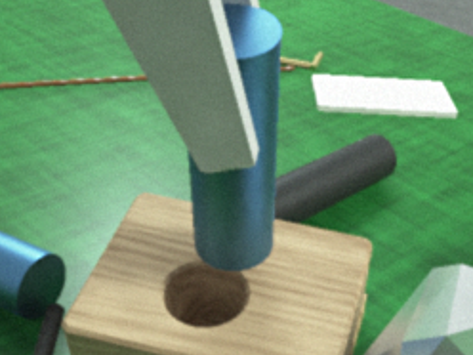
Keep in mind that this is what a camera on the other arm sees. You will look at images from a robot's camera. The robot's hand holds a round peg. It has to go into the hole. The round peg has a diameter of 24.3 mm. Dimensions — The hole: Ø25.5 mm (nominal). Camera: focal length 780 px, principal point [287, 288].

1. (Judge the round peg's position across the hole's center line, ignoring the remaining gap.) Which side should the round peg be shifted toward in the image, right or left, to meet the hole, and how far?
Left, 9.5 mm
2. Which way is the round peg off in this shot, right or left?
It's off to the right.
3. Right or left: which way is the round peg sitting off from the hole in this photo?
right
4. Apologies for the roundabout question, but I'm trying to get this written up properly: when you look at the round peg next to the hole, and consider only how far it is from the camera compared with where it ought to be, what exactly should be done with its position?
Move it closer to the camera
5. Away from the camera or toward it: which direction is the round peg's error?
Away from the camera.
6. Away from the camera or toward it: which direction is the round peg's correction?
Toward the camera.
